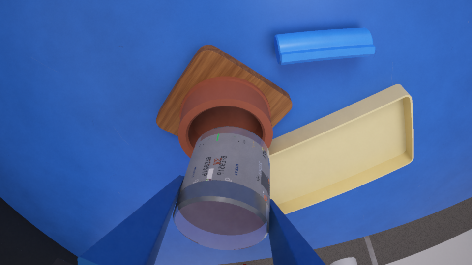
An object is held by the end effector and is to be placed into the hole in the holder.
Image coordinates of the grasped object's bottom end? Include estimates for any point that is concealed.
x=231, y=155
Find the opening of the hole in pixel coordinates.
x=225, y=138
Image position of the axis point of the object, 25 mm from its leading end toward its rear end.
x=228, y=177
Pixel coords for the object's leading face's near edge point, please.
x=231, y=126
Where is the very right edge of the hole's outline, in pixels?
x=262, y=137
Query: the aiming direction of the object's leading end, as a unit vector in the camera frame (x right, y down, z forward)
[0.10, -0.60, 0.80]
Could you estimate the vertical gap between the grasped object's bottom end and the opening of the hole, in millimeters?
16
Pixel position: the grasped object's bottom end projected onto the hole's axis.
x=225, y=151
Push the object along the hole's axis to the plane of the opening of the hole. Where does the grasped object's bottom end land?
x=231, y=142
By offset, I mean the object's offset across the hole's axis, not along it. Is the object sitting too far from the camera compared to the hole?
Yes
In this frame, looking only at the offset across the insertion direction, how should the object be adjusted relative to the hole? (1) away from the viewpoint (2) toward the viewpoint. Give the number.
2
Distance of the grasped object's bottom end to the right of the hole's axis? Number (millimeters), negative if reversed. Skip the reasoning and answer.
5
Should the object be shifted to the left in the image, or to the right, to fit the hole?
It should be shifted to the left.
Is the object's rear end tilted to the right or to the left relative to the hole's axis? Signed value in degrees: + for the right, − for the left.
-8
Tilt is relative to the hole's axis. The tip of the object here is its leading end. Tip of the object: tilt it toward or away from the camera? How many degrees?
Toward, 5°
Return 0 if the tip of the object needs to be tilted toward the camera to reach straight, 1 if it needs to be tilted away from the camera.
0
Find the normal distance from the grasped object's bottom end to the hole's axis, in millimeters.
7
